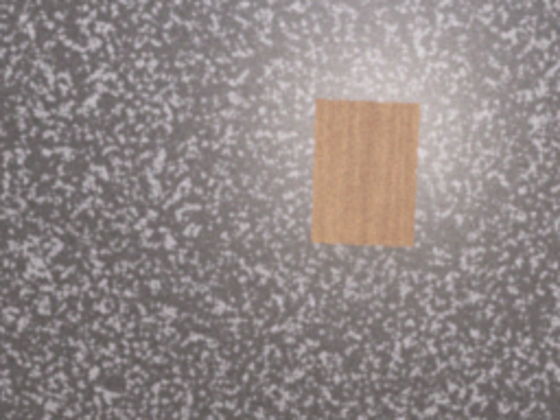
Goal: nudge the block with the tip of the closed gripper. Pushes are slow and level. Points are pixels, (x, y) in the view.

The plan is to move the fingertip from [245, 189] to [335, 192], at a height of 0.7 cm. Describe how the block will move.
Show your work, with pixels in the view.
In the view, it goes mostly right.
The center of mass is at [365, 171].
The push's line passes below the center of mass.
Pushing right, below the center of mass, turns it counterclockwise.
Answer: It slides, and turns counterclockwise by about 10° (seen from above).
